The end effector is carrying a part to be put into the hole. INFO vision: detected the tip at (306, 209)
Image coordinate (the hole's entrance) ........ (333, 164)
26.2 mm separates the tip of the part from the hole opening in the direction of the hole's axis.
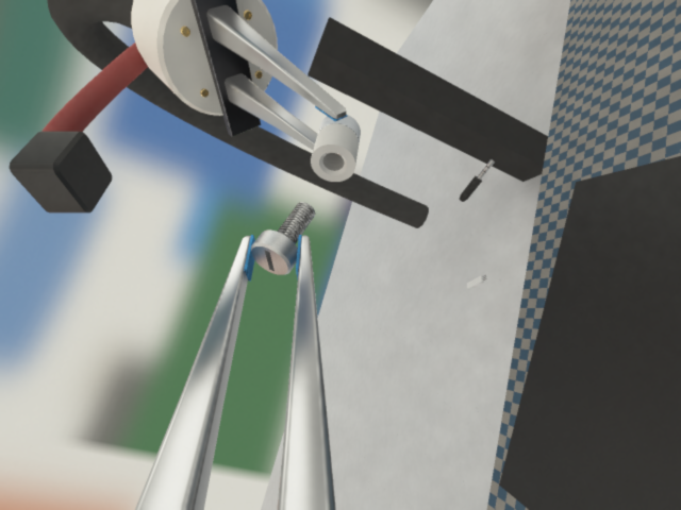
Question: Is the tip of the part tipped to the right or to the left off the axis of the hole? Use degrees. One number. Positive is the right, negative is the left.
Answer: +16
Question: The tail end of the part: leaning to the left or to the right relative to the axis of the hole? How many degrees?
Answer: 16 deg left
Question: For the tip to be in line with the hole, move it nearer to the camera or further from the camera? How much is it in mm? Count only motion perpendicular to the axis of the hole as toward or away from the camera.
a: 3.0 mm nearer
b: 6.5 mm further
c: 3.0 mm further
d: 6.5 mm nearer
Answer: a
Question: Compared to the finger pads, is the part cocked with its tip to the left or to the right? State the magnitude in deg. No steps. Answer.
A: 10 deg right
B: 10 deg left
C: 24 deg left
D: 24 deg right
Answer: D
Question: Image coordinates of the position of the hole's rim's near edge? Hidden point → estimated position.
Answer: (335, 155)
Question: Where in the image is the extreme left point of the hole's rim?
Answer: (322, 161)
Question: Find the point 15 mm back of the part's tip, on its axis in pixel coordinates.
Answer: (286, 237)
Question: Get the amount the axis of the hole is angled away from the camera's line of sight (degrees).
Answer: 38
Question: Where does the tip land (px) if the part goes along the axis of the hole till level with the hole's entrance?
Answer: (317, 166)
